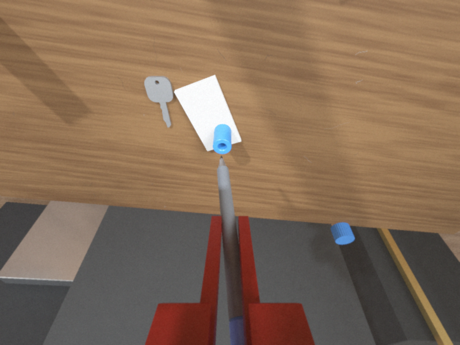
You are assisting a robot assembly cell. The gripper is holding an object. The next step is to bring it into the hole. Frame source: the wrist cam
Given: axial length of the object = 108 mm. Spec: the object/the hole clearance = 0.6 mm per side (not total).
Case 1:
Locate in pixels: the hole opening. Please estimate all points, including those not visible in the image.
(222, 147)
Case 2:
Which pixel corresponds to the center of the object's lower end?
(221, 156)
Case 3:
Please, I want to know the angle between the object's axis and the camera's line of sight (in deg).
38°
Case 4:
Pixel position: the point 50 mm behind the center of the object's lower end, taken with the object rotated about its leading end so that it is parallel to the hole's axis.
(218, 217)
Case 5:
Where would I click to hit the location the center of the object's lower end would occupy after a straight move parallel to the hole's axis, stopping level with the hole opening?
(223, 111)
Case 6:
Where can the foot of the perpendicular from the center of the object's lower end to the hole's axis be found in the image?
(220, 193)
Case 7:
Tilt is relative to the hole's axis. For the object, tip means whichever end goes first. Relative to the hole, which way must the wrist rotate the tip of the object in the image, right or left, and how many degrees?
Right, 5 degrees
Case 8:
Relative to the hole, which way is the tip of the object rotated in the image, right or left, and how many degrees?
Left, 5 degrees
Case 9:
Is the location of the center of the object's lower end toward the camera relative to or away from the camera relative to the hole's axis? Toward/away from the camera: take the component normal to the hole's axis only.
Toward
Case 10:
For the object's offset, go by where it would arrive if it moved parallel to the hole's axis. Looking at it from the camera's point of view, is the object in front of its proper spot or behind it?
front
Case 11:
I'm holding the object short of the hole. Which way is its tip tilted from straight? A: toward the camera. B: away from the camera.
B
